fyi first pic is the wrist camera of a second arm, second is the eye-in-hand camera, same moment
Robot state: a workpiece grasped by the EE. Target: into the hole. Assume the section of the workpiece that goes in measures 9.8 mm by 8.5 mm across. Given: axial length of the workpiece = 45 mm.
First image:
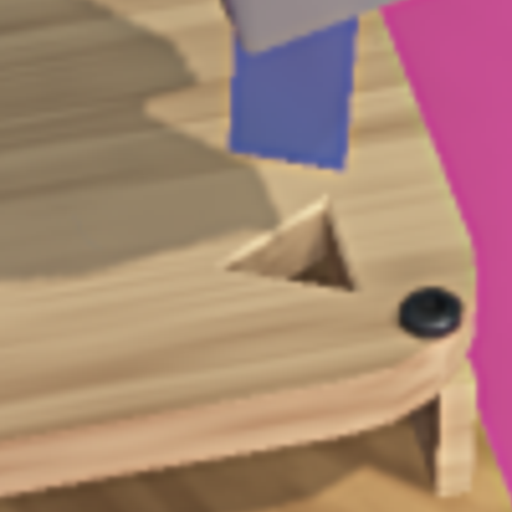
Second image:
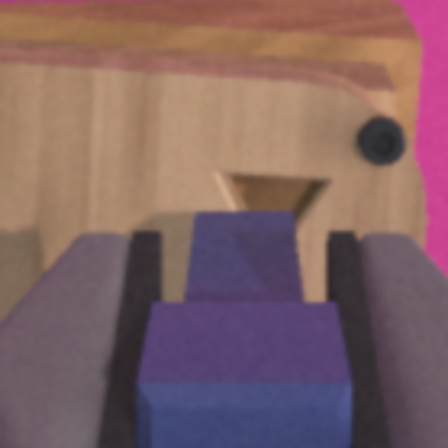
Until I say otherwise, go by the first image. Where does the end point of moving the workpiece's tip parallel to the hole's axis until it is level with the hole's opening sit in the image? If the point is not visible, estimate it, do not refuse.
[296, 230]
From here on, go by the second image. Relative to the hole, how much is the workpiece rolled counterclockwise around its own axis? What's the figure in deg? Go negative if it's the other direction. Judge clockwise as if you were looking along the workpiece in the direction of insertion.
4
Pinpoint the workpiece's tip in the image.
[244, 237]
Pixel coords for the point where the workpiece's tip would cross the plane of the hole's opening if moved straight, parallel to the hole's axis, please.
[244, 204]
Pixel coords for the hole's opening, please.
[270, 208]
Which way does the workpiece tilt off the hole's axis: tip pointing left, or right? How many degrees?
0°
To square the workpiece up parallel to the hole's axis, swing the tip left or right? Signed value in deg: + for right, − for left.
0
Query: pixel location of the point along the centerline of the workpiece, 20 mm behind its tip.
[244, 324]
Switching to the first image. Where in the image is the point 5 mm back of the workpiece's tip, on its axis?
[298, 90]
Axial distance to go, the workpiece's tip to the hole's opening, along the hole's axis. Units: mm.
8 mm
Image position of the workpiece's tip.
[294, 144]
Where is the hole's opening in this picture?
[300, 251]
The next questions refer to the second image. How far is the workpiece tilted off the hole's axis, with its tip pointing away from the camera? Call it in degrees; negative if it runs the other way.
4
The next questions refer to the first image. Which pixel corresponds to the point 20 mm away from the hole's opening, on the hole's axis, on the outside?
[297, 39]
